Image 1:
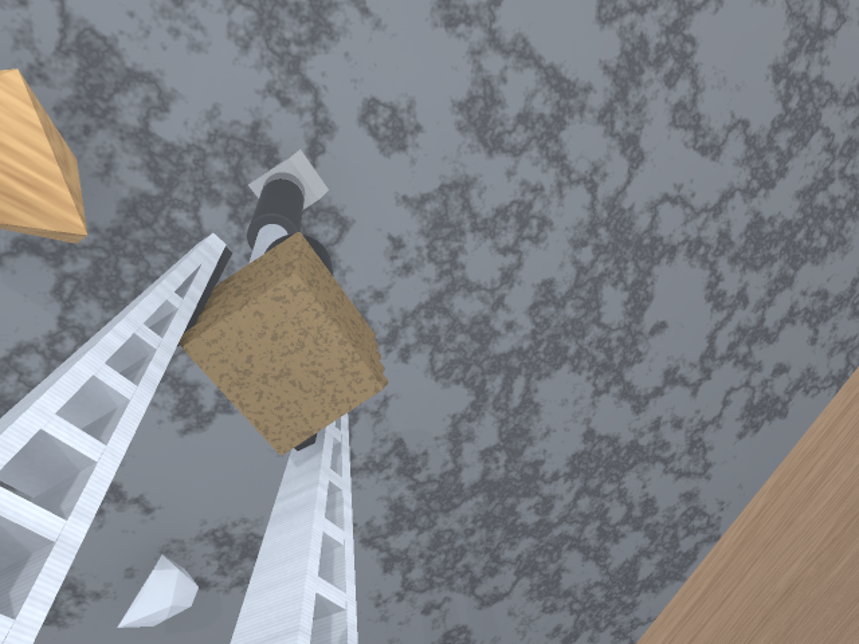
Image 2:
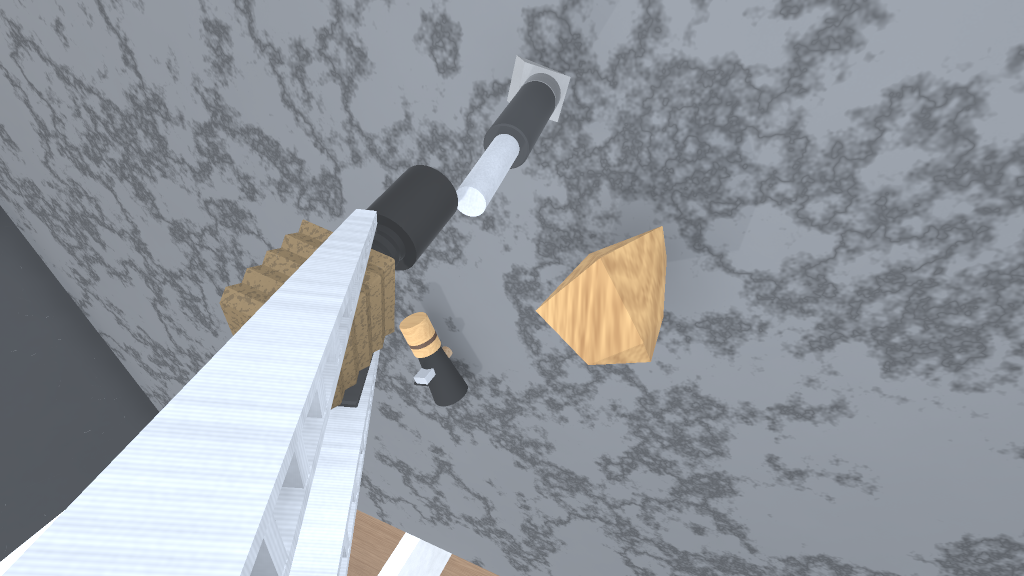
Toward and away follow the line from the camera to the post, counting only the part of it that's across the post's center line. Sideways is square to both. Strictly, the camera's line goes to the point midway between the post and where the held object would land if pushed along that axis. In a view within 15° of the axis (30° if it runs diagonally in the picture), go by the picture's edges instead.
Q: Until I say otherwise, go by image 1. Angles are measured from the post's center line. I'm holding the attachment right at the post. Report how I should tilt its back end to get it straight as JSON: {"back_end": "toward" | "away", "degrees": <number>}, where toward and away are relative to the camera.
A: {"back_end": "away", "degrees": 7}
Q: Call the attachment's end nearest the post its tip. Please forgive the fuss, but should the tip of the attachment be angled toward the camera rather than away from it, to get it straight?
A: Yes
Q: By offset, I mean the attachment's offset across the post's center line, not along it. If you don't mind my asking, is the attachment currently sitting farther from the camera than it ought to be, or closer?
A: closer
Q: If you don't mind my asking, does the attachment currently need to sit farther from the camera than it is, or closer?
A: farther
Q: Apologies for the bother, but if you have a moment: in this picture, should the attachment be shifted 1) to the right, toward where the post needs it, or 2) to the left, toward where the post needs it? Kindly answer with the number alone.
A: 2
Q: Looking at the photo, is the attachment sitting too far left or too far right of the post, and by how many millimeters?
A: Too far right, 8 mm
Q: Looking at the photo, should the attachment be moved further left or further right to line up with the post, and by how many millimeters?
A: Further left, 8 mm
